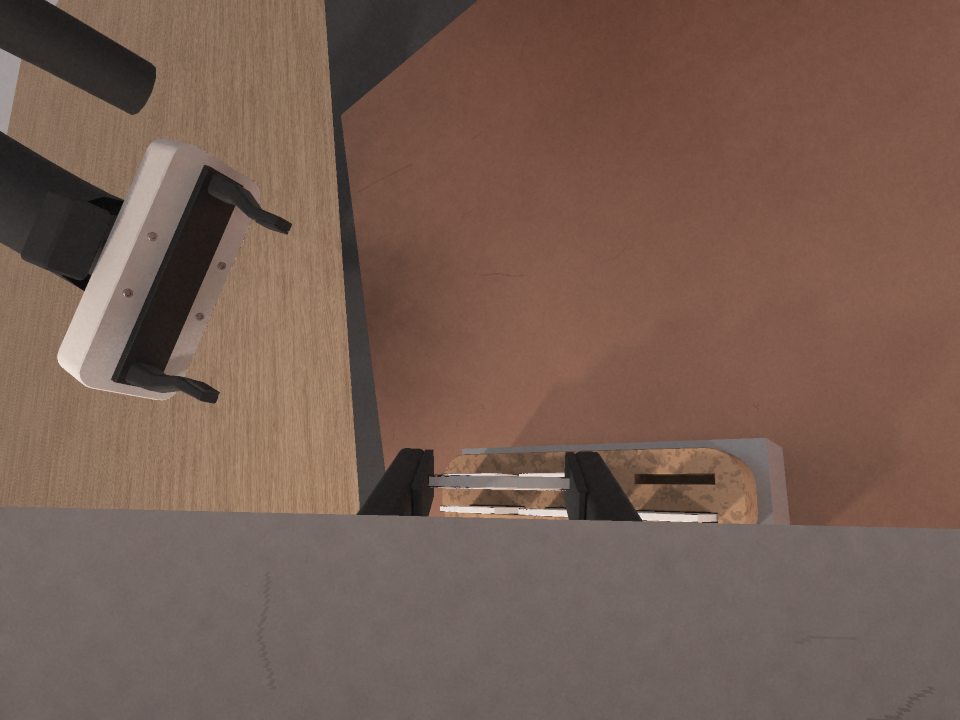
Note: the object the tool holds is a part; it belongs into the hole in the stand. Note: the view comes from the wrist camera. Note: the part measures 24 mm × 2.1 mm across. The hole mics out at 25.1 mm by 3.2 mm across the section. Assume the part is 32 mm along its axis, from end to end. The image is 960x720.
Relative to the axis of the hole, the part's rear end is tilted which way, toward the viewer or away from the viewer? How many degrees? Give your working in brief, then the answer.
Leading end at (498, 484)
30 mm back along its center line: (498, 482)
If it were straight, that would be at (408, 478)
The difference has a component of 73.5 px toward the viewer
At about 4.49 px/mm, that's 73.5 / 4.49 = 16.4 mm
Its rear end leans asin(16.4 / 30) = 33° that way, so its leading end points away from the viewer
Final answer: Toward, 33°

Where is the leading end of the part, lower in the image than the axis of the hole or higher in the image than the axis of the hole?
Lower

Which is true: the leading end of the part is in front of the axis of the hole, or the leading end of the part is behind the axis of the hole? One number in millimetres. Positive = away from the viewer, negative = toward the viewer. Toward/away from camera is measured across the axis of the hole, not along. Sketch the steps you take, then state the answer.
Leading end at (498, 484), hole at (672, 478)
Gap along the axis ≈ 76.8 mm
Pushed straight in, it lands at (626, 493)
Its miss has a component of 46.2 px away from the viewer
Scale that way ≈ 3.07 px/mm
Offset = 46.2 / 3.07 = 15.0 mm
Final answer: +15.0

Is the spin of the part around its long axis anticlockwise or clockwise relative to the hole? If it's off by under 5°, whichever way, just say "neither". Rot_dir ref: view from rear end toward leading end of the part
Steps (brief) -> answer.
Across its leading end, its midline runs from (445, 483) to (552, 485)
Matched to the hole, that would run from (445, 483) to (552, 485)
So it's rolled about 0°
Final answer: neither

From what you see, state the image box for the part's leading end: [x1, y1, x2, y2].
[444, 478, 552, 490]

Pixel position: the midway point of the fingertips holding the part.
(498, 473)

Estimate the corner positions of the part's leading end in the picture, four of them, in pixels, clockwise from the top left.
(445, 478), (552, 480), (552, 490), (444, 488)

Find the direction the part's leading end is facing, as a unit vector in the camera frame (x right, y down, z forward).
[0.03, 0.23, 0.97]

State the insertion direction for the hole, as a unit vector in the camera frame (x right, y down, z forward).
[0.57, 0.21, 0.79]
